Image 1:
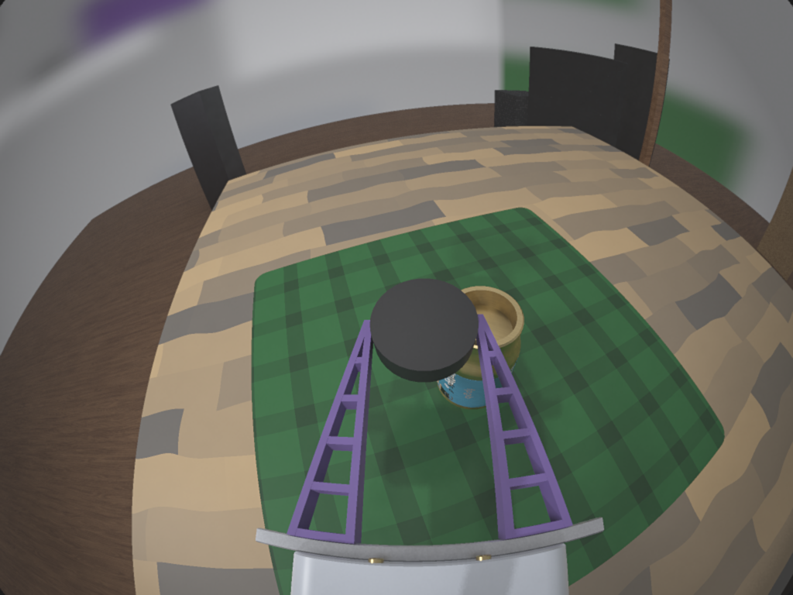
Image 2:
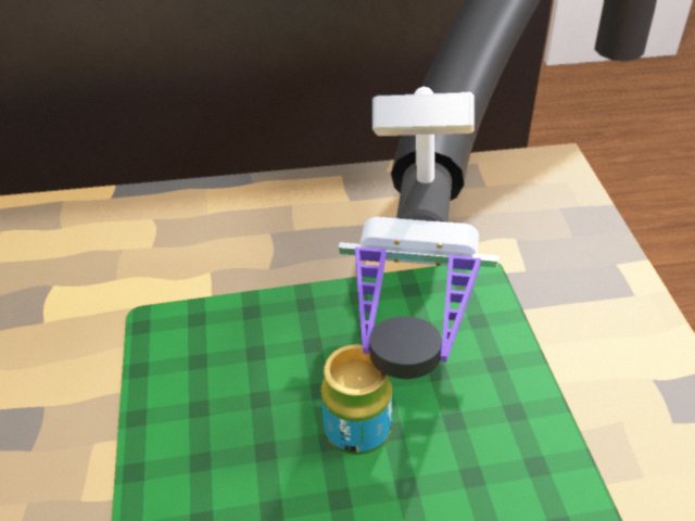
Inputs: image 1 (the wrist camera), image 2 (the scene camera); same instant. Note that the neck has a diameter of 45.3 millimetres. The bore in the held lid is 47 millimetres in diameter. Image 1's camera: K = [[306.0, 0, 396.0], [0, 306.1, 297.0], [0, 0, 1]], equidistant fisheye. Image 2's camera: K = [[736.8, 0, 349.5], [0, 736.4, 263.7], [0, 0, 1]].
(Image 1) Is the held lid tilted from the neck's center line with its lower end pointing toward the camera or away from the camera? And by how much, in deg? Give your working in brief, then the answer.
If it were straight, the held lid would be seen about 37° from end-on
It's seen about 30° from end-on
Its upper end leans 37 - 30 = 7° toward the camera, so its lower end points away from the camera
=> Away, 7°

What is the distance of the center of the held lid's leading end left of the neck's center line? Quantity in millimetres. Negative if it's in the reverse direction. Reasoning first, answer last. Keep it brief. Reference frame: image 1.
Lower end at (424,335), neck at (484,313)
Gap along the axis ≈ 3.4 mm
Pushed straight on, it lands at (424,339)
Its miss has a component of 57.7 px left
Scale that way ≈ 1.9 px/mm
Offset = 57.7 / 1.9 = 30.4 mm
=> 30.4

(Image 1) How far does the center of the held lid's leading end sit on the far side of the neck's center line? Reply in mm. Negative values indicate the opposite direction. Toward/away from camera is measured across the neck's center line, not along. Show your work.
Image 1: lower end at (424,335), neck at (484,313)
Image 2: lower end at (405,354), neck at (355,368)
Let g be the gap along the axis, d the offset away from image 1's camera, and s the offset to the right in image 1
s ≈ -30.4 mm
In image 1 it looks -15.6 mm out along the axis: 0.66 g + 0.74 d + 0.1 s = -15.6
In image 2 it looks 9.0 mm out along the axis: 0.63 g - 0.74 d + 0.25 s = 9.0
Solving: g = 3.1 mm, d = -19.8 mm
=> -19.8

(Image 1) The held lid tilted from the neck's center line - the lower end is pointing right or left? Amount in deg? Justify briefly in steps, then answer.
Lower end at (424,335)
10 mm back along its center line: (424,324)
If it were straight, that would be at (423,322)
The difference has a component of 0.9 px right
At about 2.1 px/mm, that's 0.9 / 2.1 = 0.4 mm
Its upper end leans asin(0.4 / 10) = 2° that way, so its lower end points left
=> Left, 2°
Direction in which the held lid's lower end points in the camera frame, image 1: [0.08, 0.60, 0.80]
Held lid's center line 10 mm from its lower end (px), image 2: (405,343)
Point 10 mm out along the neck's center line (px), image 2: (355,359)
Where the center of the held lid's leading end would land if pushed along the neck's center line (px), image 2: (405,357)

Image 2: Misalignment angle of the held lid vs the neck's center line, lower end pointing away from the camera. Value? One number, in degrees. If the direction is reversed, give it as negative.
-7

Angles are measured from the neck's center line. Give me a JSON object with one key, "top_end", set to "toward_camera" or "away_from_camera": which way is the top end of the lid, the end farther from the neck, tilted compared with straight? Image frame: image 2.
{"top_end": "away_from_camera"}
